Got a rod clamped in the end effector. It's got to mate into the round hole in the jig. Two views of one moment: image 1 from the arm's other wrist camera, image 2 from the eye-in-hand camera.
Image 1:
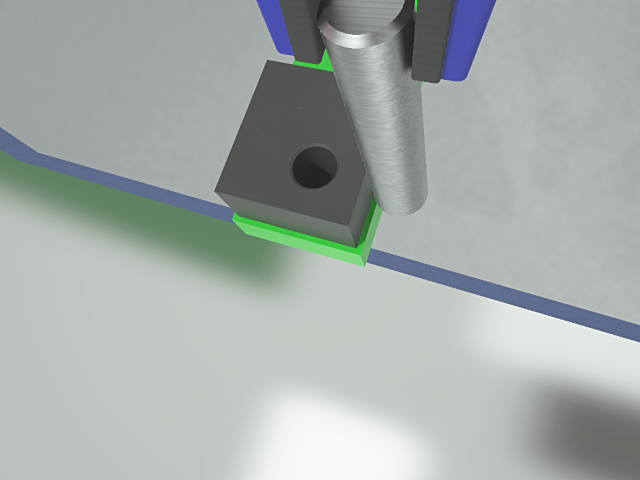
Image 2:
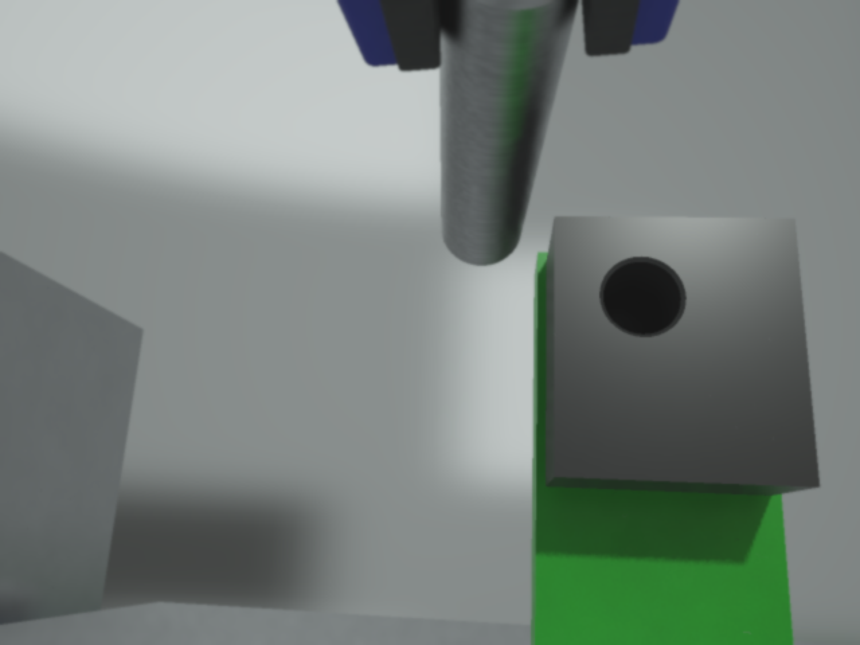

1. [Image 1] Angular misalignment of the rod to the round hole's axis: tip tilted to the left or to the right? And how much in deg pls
Right, 3°

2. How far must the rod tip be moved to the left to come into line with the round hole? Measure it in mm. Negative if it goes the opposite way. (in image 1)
29.5

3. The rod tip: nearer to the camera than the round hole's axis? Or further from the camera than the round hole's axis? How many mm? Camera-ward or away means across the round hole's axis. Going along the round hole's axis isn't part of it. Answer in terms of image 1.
Nearer, 28.7 mm

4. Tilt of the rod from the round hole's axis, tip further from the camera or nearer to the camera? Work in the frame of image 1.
Nearer
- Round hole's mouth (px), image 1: (314, 166)
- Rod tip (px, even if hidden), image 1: (401, 193)
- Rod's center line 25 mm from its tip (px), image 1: (395, 161)
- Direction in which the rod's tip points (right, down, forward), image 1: [0.23, 0.31, 0.92]
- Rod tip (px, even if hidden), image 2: (481, 231)
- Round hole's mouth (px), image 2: (642, 296)
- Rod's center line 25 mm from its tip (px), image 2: (486, 182)
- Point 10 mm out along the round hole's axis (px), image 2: (650, 283)
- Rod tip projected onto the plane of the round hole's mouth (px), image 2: (482, 257)
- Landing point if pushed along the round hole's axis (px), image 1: (402, 210)
